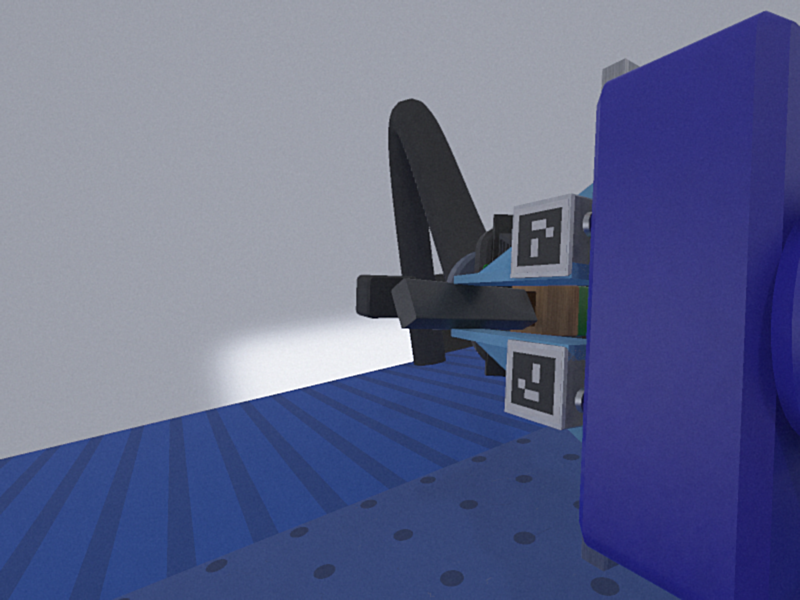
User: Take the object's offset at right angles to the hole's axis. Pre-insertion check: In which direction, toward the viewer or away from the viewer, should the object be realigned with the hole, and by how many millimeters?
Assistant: Away from the viewer, 1.7 mm

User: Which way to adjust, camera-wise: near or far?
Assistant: Far.

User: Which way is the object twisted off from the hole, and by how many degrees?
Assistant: Counterclockwise, 29.1°

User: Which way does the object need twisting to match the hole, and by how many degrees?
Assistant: Clockwise, 29.1°

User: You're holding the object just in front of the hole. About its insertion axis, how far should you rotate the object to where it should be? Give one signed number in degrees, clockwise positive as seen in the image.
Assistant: +29.1°

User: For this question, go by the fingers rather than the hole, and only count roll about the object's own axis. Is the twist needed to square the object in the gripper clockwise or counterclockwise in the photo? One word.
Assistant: clockwise

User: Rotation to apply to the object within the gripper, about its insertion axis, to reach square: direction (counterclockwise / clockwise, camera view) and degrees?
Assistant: clockwise, 29.1°
